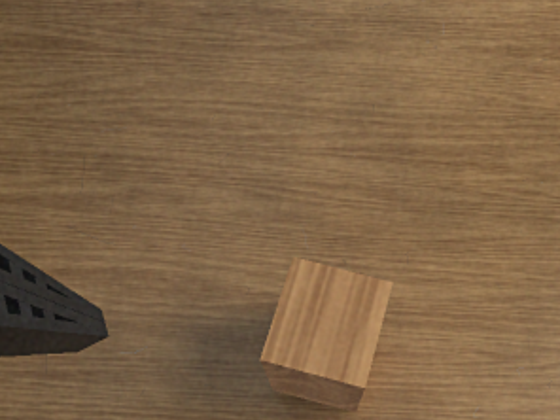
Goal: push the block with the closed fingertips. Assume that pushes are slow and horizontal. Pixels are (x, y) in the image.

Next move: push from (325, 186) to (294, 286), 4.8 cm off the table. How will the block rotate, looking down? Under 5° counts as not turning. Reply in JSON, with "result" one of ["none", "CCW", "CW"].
{"result": "CCW"}
